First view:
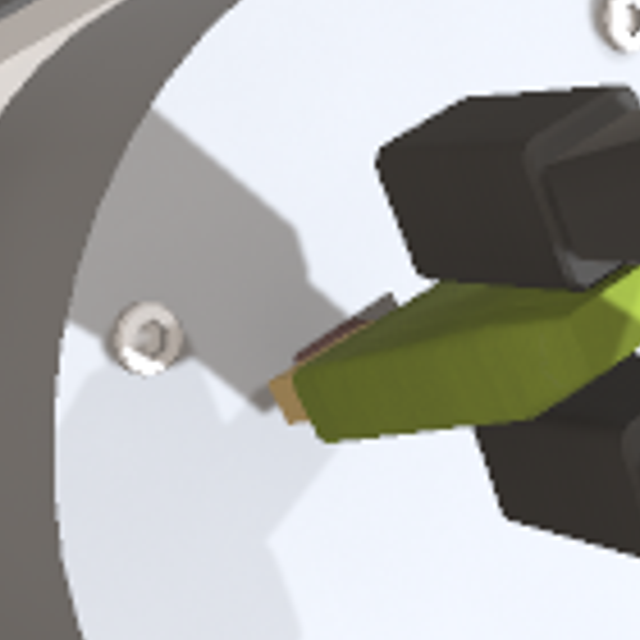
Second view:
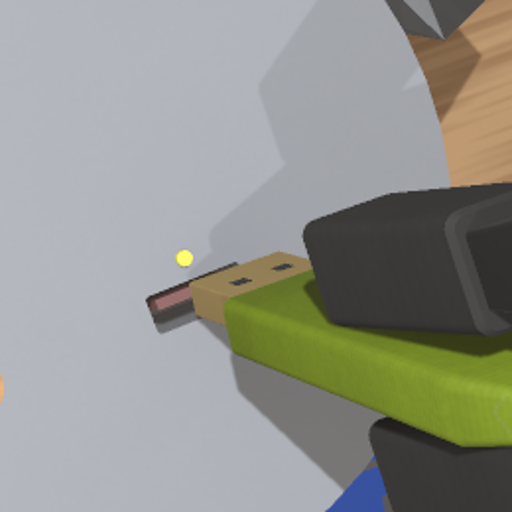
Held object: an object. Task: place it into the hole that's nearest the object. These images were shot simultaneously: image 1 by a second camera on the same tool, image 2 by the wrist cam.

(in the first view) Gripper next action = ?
Tilt the object's back end 8.7° down in the image and 6.2° away from the camera, pivoting on its tip. Turn it 2.6° counterclockwise, as seen from its back end. Shift the object 0.29 cm up in the image and 0.33 cm away from the camera. Then push it straight in.
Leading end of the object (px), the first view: (327, 373)
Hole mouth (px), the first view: (352, 346)
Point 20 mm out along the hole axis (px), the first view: (469, 362)
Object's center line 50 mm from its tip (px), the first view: (622, 311)
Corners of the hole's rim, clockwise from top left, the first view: (291, 356), (391, 289), (411, 336), (312, 403)
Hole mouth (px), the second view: (198, 298)
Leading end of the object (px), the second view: (237, 283)
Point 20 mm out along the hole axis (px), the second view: (292, 302)
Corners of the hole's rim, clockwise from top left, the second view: (144, 297), (237, 260), (252, 298), (159, 335)
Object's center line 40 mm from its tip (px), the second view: (493, 363)
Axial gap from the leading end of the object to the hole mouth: 0.16 cm
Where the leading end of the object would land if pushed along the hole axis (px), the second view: (230, 283)
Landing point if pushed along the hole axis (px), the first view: (318, 372)
